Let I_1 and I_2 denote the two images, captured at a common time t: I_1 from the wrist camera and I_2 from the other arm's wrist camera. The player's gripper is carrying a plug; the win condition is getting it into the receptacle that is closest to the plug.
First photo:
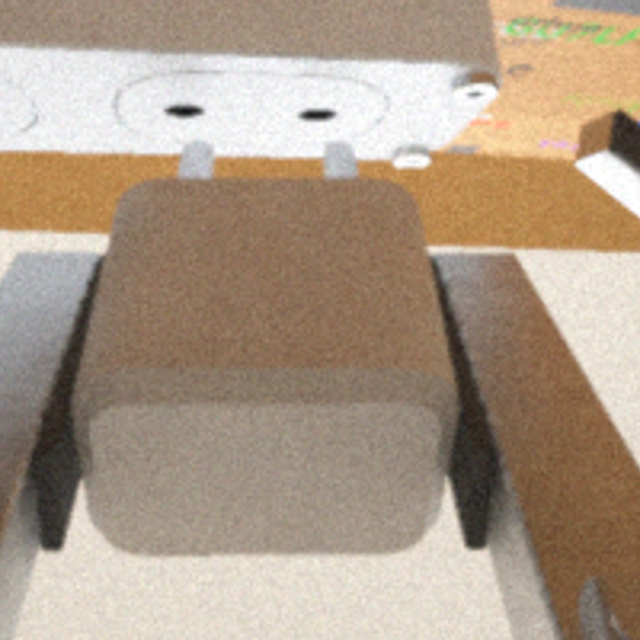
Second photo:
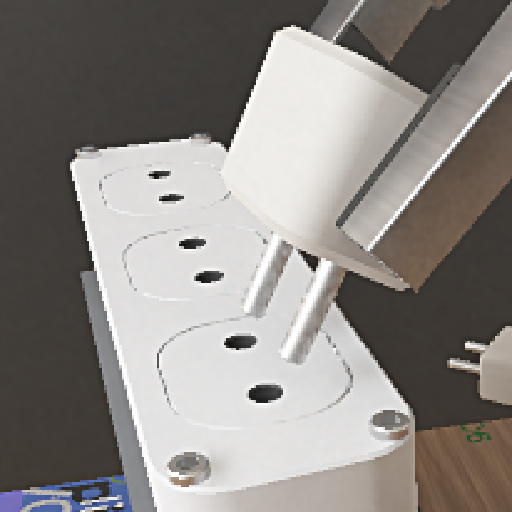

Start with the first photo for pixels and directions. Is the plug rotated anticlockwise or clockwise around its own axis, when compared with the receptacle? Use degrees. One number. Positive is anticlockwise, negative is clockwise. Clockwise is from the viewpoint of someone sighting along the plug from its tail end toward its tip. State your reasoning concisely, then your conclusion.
Across its tip, its midline runs from [182, 149] to [354, 150]
Matched to the receptacle, that would run from [183, 141] to [353, 157]
So it's rolled about 6° anticlockwise
Final answer: 6
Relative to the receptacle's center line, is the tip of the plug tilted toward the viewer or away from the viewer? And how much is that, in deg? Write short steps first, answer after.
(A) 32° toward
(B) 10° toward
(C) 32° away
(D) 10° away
If it were straight, the plug would be seen about 73° from end-on
It's seen about 41° from end-on
Its tail end leans 73 - 41 = 32° toward the viewer, so its tip points away from the viewer
Final answer: C
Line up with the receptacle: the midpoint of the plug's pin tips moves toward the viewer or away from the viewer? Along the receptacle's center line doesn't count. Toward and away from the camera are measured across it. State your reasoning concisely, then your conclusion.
The first photo: tip at [268, 149], receptacle at [251, 113]
The second photo: tip at [269, 336], receptacle at [252, 366]
Let g be the gap along the axis, d the offset away from the first photo's camera, and s the offset to the right in the first photo
s ≈ 2.4 mm
In the first photo it looks 4.8 mm out along the axis: 0.95 g + 0.33 d = 4.8
In the second photo it looks 3.4 mm across the axis (right is positive): -0.96 d + 0.26 s = 3.4
Solving: g = 6.1 mm, d = -2.9 mm
Final answer: Away
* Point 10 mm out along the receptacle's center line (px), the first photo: [251, 184]
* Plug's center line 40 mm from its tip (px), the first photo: [265, 444]
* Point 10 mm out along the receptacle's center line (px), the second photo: [245, 312]
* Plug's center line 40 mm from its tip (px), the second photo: [374, 100]
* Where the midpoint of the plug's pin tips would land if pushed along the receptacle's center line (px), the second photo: [273, 368]
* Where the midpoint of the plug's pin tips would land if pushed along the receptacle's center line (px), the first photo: [268, 106]
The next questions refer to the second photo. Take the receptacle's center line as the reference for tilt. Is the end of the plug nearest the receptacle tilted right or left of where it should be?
left
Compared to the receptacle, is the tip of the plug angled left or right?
Left.
